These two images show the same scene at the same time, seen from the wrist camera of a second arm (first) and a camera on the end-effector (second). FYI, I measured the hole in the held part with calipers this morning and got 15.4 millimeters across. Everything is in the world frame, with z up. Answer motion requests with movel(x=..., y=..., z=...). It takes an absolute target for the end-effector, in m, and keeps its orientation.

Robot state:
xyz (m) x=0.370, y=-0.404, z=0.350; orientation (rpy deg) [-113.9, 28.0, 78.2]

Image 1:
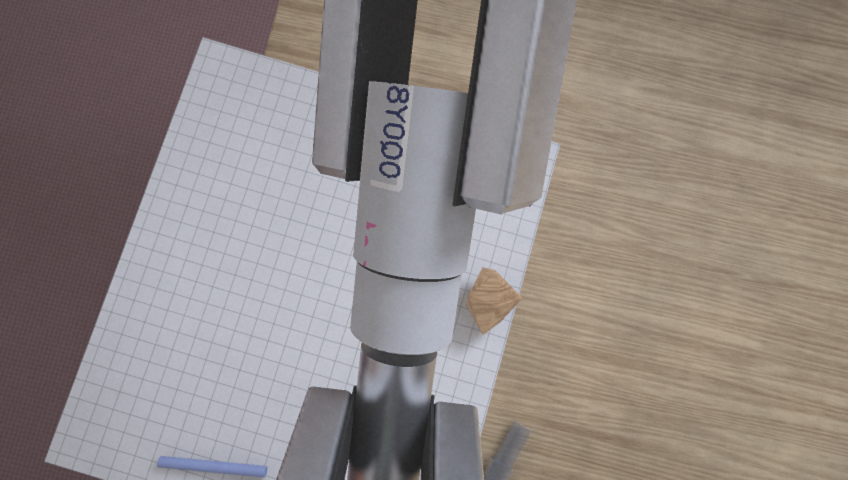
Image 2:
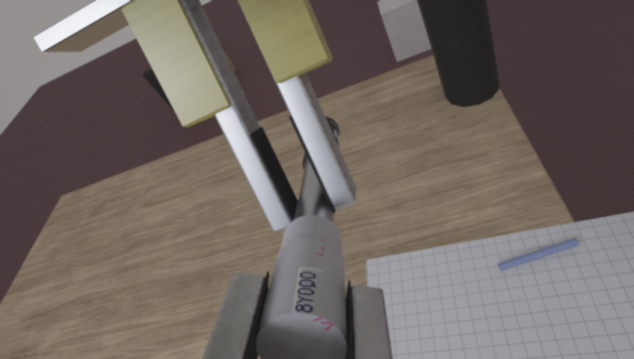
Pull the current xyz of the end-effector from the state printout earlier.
x=0.370, y=-0.404, z=0.350
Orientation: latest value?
[-113.9, 28.0, 78.2]
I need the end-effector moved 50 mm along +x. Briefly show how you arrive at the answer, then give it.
Now at x=0.370, y=-0.404, z=0.350
Move by x=0.050, y=0.000, z=0.000
x: 0.370 + 0.050 = 0.420
y: -0.404 + 0.000 = -0.404
z: 0.350 + 0.000 = 0.350
Answer: movel(x=0.420, y=-0.404, z=0.350)
